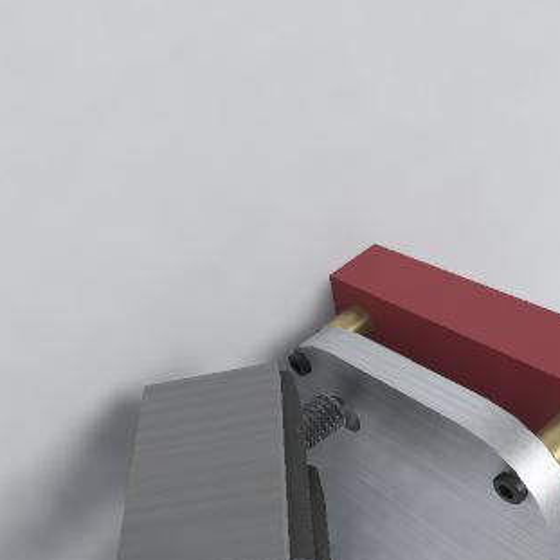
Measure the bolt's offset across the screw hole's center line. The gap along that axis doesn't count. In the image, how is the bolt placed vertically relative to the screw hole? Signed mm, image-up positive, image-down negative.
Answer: +2 mm
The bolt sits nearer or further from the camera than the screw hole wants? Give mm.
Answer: Nearer, 2 mm.
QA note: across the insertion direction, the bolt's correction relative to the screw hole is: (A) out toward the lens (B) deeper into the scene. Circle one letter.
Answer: B
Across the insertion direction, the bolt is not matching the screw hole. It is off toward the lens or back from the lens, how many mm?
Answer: Toward the lens, 2 mm.
